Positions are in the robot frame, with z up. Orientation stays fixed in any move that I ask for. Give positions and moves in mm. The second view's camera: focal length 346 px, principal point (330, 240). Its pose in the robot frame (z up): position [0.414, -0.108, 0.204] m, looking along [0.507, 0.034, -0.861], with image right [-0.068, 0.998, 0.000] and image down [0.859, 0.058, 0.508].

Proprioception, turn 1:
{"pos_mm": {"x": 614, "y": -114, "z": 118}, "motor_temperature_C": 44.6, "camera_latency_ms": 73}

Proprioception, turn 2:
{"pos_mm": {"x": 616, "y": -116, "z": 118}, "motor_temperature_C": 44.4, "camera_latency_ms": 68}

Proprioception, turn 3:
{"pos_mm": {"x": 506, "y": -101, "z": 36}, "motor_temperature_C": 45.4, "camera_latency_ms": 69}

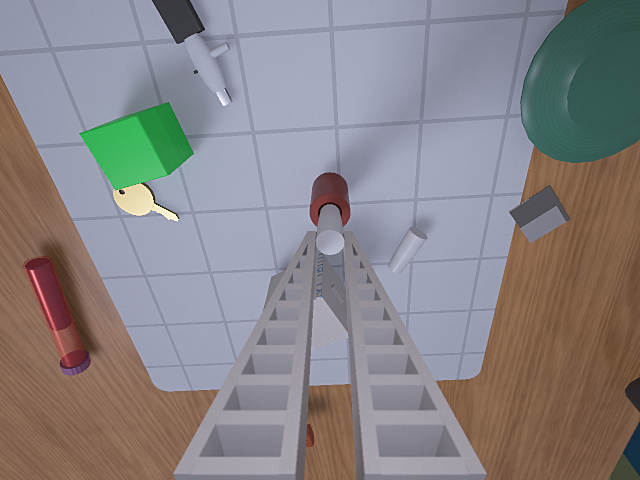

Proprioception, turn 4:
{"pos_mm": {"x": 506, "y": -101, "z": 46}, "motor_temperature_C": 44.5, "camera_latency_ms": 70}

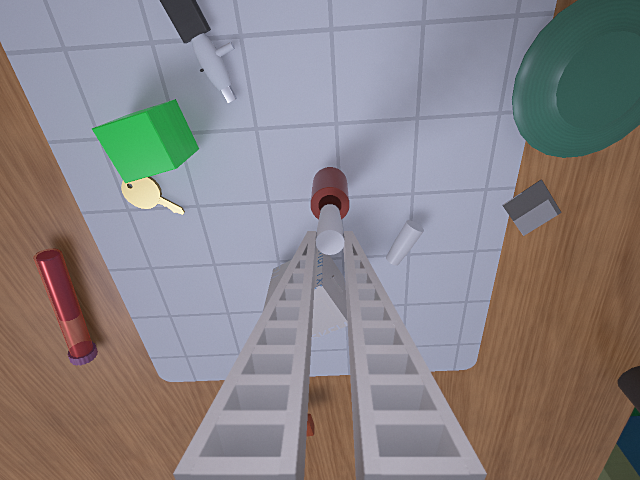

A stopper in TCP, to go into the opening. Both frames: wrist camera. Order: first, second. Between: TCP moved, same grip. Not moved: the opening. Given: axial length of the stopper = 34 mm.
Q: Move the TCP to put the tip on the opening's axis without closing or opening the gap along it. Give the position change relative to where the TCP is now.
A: {"x": 0, "y": 0, "z": 0}
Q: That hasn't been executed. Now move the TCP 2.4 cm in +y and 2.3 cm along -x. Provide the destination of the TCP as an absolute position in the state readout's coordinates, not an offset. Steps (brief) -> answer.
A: Now at {"x": 506, "y": -101, "z": 46}
Move by {"x": -23, "y": 24, "z": 0}
x: 506 - 23 = 483
y: -101 + 24 = -77
z: 46 + 0 = 46
So: {"x": 483, "y": -77, "z": 46}
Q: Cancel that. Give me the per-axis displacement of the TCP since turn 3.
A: {"x": 0, "y": 0, "z": 10}
